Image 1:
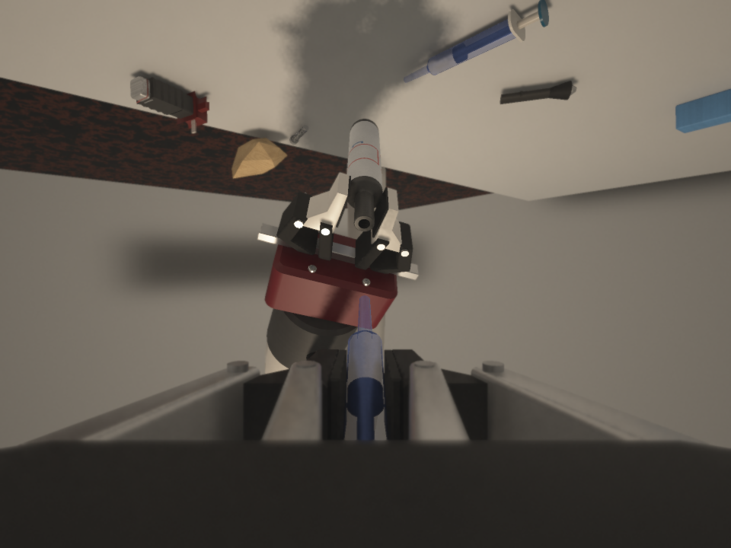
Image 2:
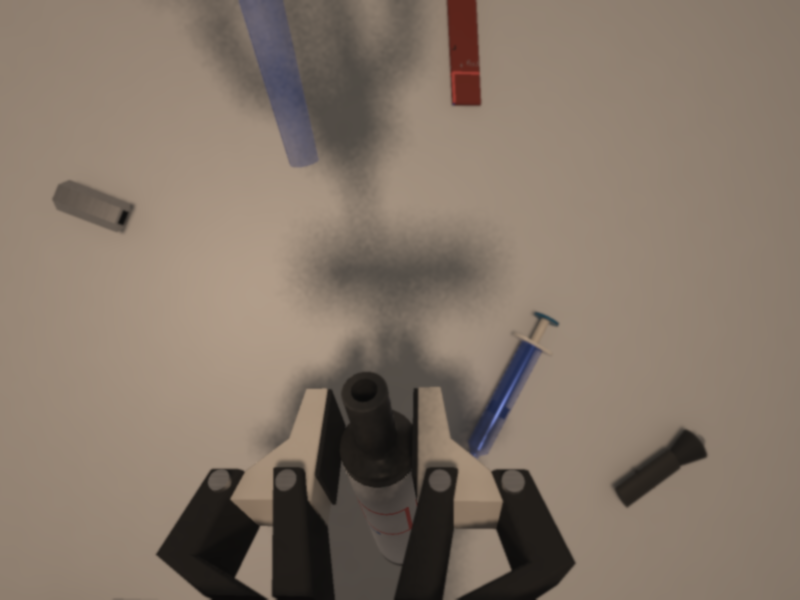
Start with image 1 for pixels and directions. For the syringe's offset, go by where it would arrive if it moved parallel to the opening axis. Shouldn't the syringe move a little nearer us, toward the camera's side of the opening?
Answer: No

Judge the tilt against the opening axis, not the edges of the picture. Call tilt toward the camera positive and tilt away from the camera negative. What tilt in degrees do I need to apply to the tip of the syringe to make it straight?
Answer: +13°
